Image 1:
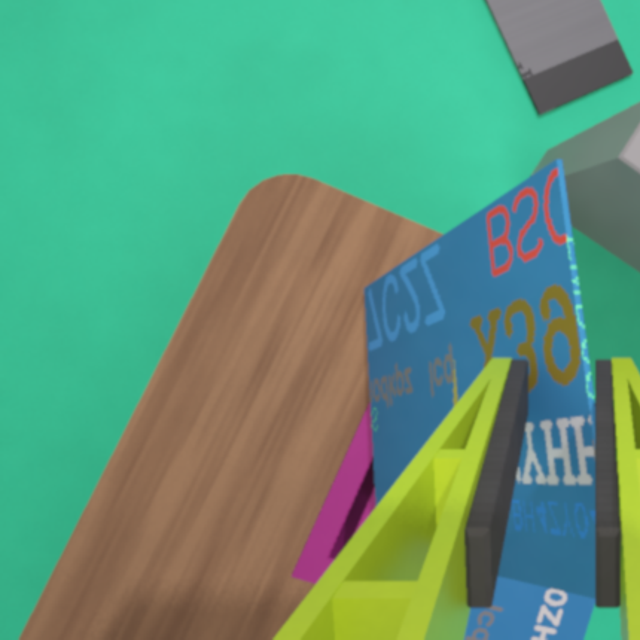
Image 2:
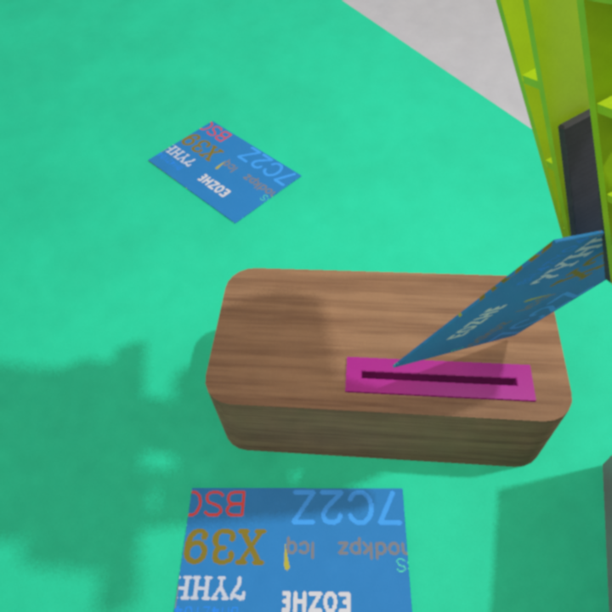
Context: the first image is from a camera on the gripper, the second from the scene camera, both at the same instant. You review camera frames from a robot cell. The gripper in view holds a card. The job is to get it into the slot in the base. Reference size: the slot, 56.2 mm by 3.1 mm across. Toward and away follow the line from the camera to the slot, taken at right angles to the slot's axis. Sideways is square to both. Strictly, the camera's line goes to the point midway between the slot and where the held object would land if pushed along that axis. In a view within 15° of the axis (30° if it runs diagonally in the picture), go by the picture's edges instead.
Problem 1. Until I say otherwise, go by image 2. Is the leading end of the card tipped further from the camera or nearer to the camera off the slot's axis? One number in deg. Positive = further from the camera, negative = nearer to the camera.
4
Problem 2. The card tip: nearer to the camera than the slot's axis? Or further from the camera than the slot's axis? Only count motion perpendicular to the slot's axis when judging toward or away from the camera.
further
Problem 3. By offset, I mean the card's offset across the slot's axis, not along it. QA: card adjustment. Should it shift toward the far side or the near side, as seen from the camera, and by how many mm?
Near side, 8.0 mm
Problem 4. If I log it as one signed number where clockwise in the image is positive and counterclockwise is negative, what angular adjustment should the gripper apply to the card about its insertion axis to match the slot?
25°
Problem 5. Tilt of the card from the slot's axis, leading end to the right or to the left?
left
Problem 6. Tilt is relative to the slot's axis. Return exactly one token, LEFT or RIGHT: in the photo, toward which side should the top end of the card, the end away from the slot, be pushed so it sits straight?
LEFT
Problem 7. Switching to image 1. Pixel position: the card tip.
(372, 411)
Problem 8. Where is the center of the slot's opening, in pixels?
(389, 437)
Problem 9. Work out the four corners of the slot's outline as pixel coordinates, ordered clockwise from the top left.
(434, 319), (446, 323), (341, 562), (328, 558)
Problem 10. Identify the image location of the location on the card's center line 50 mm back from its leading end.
(468, 390)
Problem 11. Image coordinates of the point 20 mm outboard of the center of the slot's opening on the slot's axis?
(391, 462)
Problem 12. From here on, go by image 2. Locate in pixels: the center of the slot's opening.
(438, 377)
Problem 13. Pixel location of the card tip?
(456, 349)
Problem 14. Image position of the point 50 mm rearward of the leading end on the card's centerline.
(544, 290)
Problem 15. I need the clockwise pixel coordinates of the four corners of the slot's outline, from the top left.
(361, 370), (516, 377), (517, 385), (361, 377)
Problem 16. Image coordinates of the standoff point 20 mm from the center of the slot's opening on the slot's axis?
(445, 348)
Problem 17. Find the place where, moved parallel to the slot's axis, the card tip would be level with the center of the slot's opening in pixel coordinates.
(452, 362)
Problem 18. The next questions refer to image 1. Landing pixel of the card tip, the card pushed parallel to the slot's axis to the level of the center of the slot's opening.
(372, 403)
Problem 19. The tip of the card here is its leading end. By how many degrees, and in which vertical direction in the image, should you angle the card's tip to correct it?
14° up
